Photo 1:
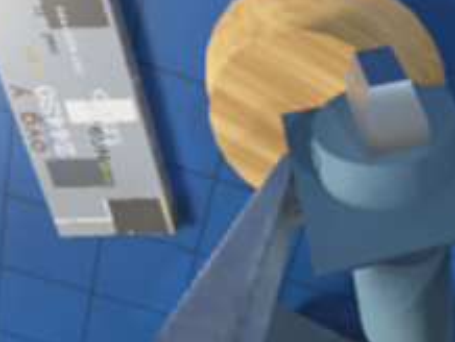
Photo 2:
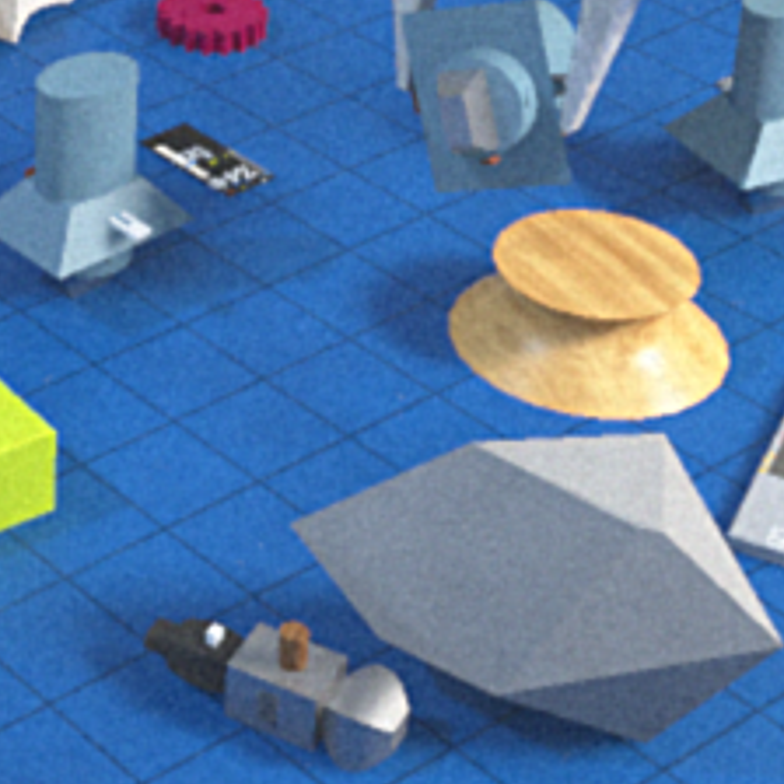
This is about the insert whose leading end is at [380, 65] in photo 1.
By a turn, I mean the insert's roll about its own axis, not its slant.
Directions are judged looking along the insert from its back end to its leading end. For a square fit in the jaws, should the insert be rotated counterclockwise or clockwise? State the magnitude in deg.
20.1 degrees counterclockwise

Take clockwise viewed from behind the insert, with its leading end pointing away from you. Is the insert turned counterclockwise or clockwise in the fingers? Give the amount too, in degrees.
20.1 degrees clockwise

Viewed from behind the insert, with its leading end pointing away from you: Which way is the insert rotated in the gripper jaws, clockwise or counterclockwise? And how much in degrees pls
20.1 degrees clockwise

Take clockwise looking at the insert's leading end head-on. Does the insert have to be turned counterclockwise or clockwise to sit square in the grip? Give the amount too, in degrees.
20.1 degrees clockwise

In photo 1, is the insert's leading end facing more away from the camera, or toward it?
Toward
